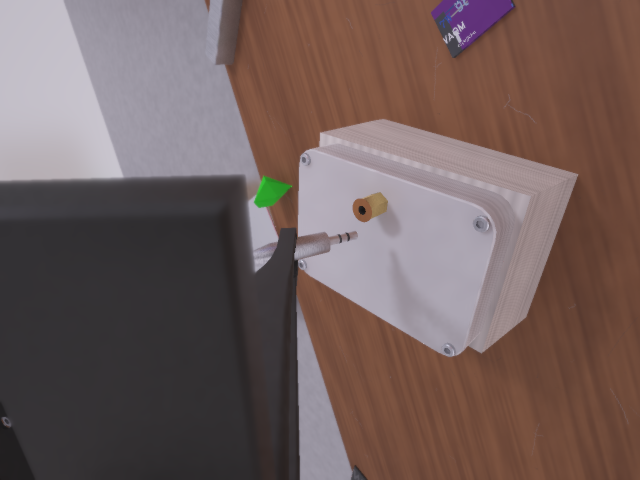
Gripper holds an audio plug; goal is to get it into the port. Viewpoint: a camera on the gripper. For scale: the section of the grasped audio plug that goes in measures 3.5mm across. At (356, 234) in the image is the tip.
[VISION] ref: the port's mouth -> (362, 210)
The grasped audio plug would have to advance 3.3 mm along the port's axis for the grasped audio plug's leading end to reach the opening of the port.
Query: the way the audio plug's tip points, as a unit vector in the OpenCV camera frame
[0.89, -0.20, 0.41]
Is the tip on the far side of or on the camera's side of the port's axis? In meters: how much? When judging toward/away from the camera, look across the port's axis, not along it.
0.0051 m to the far side
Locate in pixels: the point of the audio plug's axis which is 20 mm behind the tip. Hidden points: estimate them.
(311, 245)
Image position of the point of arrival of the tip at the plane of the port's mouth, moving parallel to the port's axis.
(361, 232)
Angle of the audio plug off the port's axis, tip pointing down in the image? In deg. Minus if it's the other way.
11
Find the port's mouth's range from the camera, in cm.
16.4 cm
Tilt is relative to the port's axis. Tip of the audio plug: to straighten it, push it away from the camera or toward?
Away
